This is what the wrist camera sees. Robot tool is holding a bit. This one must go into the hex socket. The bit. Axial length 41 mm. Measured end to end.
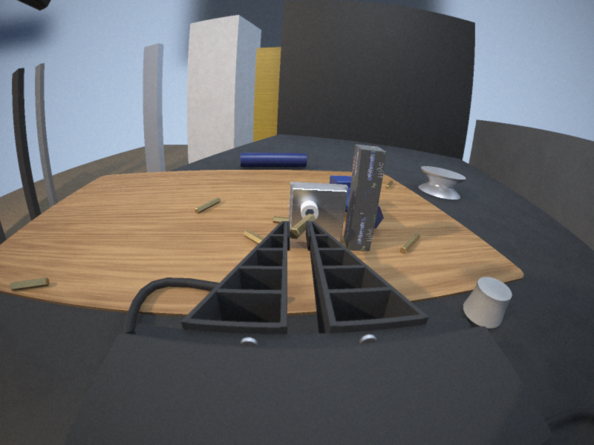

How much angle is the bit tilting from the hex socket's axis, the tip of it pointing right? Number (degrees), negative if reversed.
+16
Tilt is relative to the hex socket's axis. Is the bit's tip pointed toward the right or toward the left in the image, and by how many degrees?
Toward the right, 16°
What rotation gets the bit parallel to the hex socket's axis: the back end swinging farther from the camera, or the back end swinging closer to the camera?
Farther
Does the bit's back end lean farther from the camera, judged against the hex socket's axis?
No
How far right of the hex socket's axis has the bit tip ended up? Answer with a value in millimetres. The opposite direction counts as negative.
+0.2
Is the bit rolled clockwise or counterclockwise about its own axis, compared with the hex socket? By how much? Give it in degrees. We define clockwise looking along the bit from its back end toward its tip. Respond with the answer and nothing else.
Counterclockwise, 2°
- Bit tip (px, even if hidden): (311, 218)
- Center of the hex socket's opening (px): (309, 213)
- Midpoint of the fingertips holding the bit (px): (297, 227)
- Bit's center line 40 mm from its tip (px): (294, 233)
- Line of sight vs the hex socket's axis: 23°
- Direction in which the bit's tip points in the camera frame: [0.28, -0.23, 0.93]
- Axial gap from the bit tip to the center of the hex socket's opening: 8.9 mm
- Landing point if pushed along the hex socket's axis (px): (310, 213)
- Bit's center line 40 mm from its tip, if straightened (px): (316, 246)
